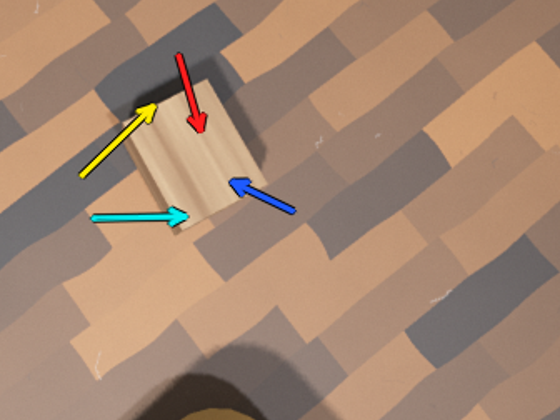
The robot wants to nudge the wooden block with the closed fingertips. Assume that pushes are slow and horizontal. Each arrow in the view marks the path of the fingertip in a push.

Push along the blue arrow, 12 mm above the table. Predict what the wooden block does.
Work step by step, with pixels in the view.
The push goes from (292, 211) to (232, 182).
In the view, it goes mostly left.
The center of mass is at (190, 160).
The push's line passes through the center of mass.
Pushing left, through the center of mass, slides it with almost no turn.
Answer: It slides along with almost no turn.
